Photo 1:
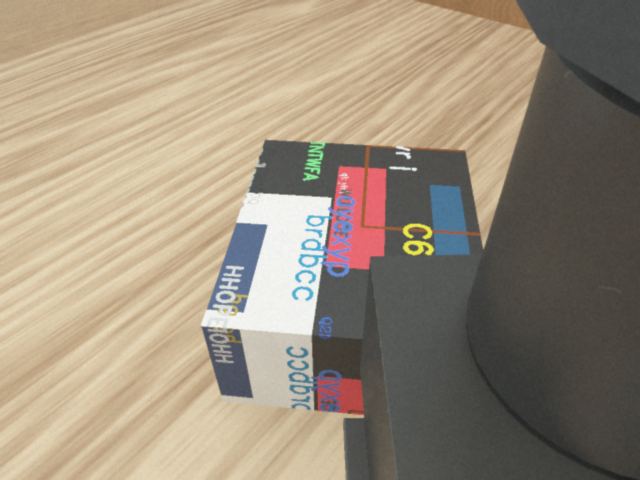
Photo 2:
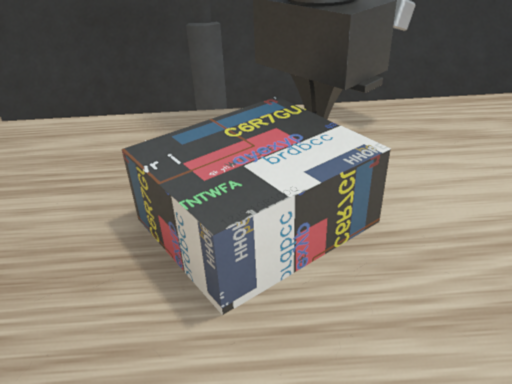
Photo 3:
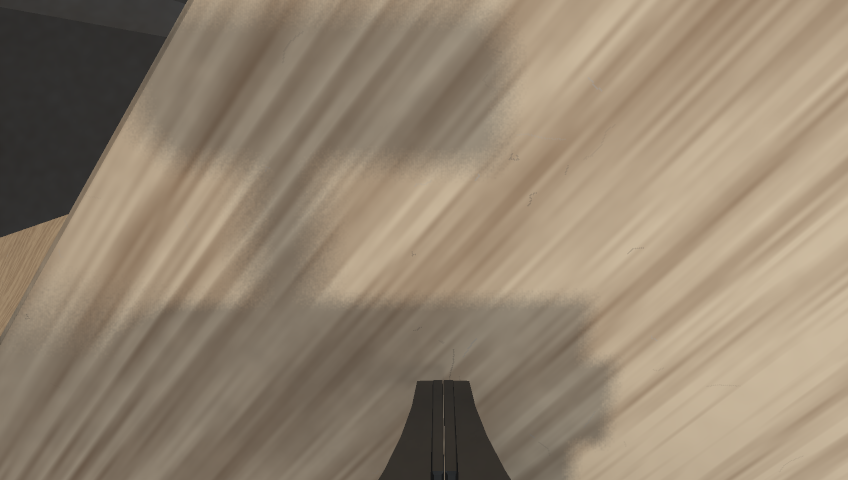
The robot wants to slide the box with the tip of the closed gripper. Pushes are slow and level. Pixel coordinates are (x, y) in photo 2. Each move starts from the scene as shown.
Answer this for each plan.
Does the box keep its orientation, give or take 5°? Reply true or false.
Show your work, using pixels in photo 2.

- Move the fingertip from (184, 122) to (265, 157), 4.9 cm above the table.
Center of mass: (254, 186)
Looking along the push, its line passes 1.0 cm left of the center of mass.
Pushing on the left turns it clockwise.
Answer: false

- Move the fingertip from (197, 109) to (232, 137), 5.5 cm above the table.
Center of mass: (254, 186)
Looking along the push, its line passes 0.1 cm left of the center of mass.
That leaves almost no lever to turn it.
Answer: true

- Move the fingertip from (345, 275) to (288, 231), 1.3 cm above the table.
Center of mass: (254, 186)
The line of the push goes through the center of mass.
That leaves almost no lever to turn it.
Answer: true
